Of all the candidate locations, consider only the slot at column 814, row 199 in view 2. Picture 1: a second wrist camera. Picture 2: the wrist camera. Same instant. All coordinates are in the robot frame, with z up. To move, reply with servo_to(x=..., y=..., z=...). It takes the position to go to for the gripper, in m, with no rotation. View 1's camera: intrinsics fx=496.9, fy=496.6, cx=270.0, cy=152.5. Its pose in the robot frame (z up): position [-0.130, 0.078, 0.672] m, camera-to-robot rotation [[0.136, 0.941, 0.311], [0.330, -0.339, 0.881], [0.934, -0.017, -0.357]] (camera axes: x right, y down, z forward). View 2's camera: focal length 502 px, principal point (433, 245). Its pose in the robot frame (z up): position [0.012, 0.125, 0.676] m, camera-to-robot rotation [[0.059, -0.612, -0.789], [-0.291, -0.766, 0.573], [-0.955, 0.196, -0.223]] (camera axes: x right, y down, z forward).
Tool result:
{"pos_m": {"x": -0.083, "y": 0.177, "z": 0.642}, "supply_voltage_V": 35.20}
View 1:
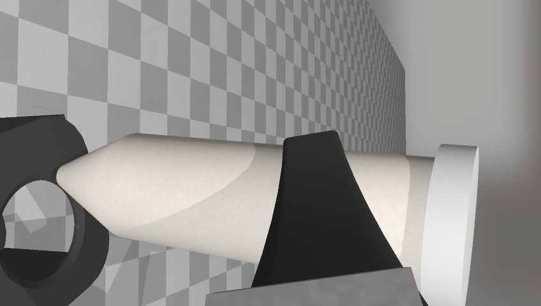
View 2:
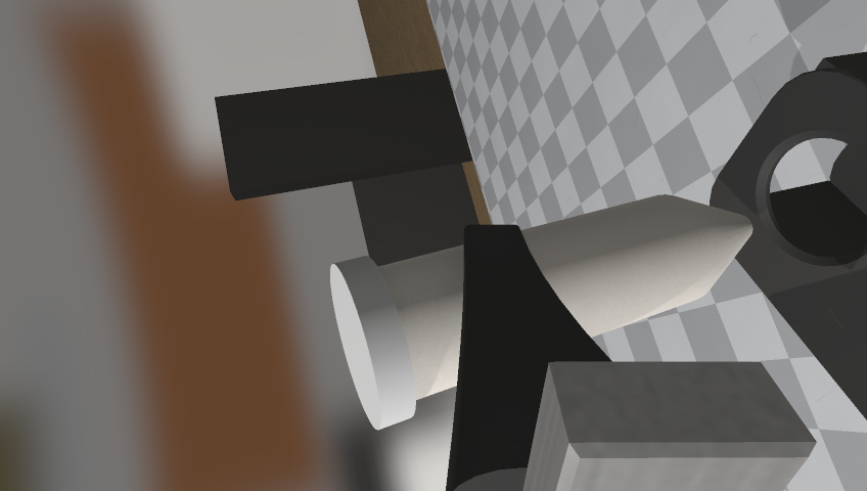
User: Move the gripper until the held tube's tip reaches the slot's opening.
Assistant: servo_to(x=-0.068, y=0.171, z=0.634)

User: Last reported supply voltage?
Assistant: 35.20 V
